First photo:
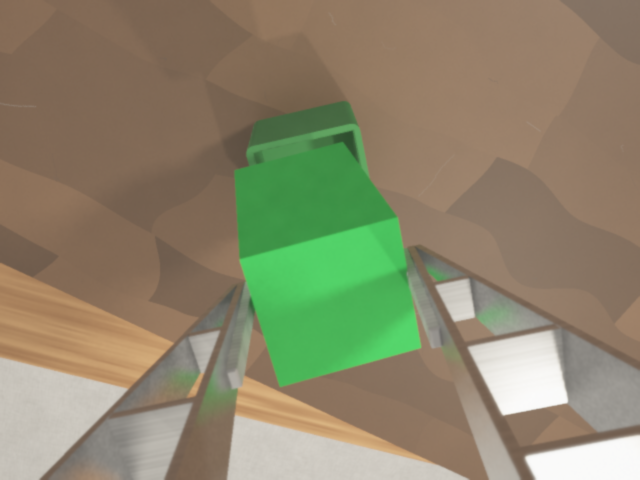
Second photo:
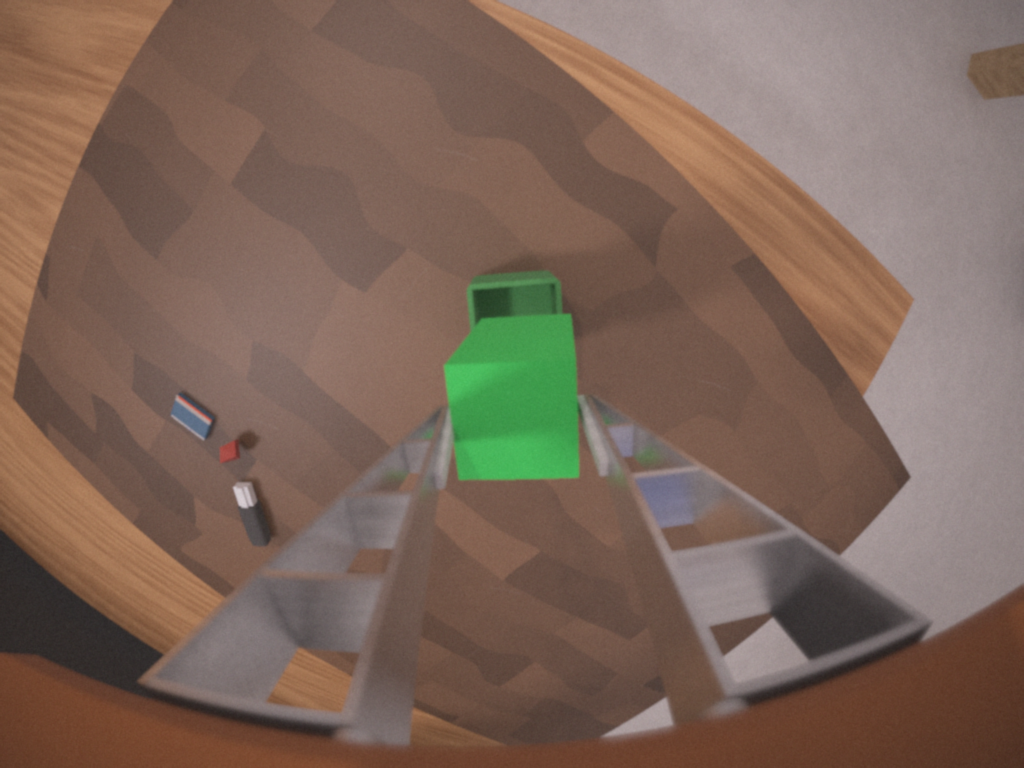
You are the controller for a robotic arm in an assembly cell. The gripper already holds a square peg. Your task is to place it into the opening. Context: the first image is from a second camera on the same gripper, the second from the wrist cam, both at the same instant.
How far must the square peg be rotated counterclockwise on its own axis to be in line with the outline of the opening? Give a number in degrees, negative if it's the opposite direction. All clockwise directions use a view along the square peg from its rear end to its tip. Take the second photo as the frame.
0
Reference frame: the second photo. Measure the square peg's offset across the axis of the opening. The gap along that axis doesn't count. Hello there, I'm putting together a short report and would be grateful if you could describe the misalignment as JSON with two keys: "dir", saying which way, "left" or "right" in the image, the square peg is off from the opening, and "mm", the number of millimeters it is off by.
{"dir": "right", "mm": 4}
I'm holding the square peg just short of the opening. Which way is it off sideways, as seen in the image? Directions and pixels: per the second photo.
Right.
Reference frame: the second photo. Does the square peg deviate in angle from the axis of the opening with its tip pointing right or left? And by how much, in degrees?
Right, 7 degrees
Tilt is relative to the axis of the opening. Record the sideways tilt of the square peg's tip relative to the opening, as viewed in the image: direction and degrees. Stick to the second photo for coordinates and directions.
Right, 7°
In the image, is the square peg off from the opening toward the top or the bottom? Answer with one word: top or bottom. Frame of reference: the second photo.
bottom
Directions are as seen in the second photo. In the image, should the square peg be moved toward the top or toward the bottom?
Top
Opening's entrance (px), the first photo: [314, 189]
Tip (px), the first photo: [301, 206]
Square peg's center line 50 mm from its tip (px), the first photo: [325, 277]
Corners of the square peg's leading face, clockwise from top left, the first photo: [234, 170], [342, 141], [363, 240], [263, 267]
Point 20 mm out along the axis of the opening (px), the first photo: [315, 208]
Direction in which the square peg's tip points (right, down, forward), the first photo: [-0.15, -0.40, 0.90]
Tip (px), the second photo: [528, 359]
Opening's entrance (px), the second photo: [516, 326]
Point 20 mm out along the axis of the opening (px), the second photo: [518, 336]
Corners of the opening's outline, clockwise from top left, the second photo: [472, 290], [554, 283], [559, 362], [480, 368]
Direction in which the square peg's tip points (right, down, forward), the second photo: [0.10, -0.31, 0.94]
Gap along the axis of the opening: 0.032 m
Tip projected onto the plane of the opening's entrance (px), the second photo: [525, 340]
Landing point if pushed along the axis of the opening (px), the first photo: [300, 174]
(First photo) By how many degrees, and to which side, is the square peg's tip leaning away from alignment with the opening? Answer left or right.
7 degrees, left
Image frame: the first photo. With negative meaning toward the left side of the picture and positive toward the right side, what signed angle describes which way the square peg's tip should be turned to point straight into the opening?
+7°
